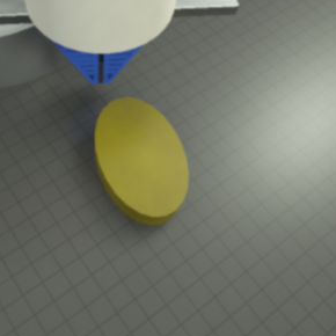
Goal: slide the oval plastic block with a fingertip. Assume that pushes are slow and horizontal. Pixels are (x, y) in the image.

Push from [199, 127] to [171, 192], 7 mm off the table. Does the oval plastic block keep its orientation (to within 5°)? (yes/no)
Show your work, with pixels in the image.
In the image, it goes mostly down.
The center of mass is at [139, 158].
The push's line passes right of the center of mass.
Pushing down, right of the center of mass, turns it clockwise.
Answer: no
